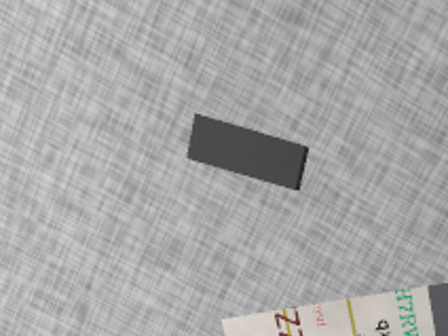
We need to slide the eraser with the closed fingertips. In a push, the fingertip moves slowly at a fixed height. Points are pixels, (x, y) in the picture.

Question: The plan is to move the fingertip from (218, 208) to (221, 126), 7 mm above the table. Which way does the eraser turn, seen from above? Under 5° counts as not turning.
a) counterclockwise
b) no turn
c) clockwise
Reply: c
